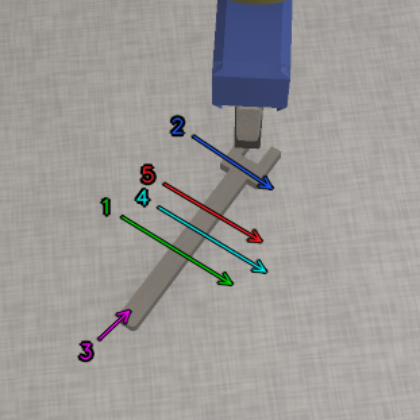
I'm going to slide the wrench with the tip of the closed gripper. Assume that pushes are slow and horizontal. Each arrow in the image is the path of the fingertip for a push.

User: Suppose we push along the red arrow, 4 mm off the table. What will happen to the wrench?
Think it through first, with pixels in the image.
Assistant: The push goes from (164, 184) to (260, 241).
In the image, it goes mostly right.
The center of mass is at (203, 222).
The push's line passes above the center of mass.
Pushing right, above the center of mass, turns it clockwise.
Answer: It slides, and turns clockwise by about 30° (seen from above).
